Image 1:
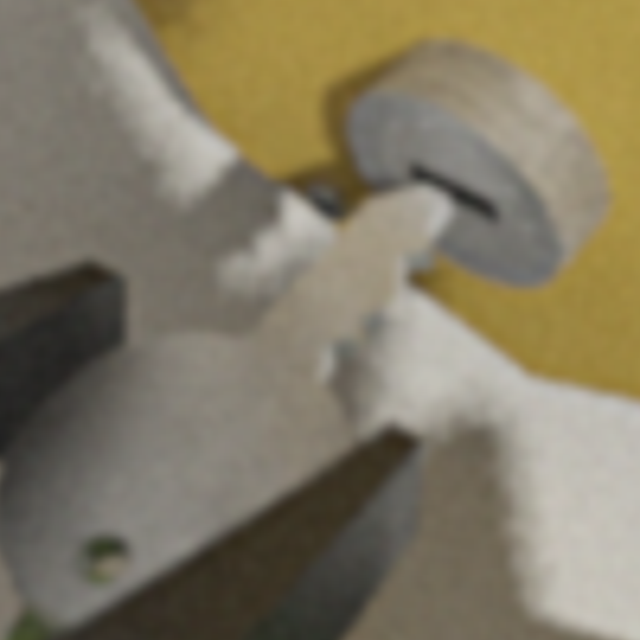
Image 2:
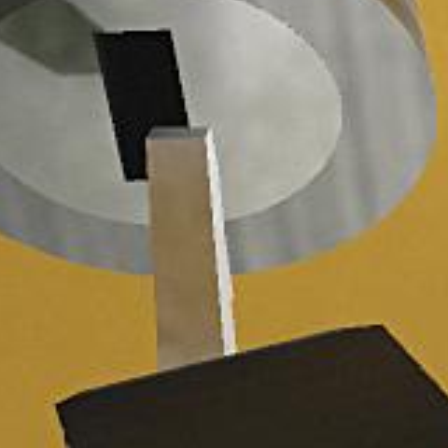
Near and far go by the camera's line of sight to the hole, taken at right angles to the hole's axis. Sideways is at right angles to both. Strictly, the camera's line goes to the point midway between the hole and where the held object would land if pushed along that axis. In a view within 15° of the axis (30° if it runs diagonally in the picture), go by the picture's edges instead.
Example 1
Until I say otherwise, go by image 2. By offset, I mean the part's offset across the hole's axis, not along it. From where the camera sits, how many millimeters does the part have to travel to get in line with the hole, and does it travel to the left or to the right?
1.2 mm, to the left
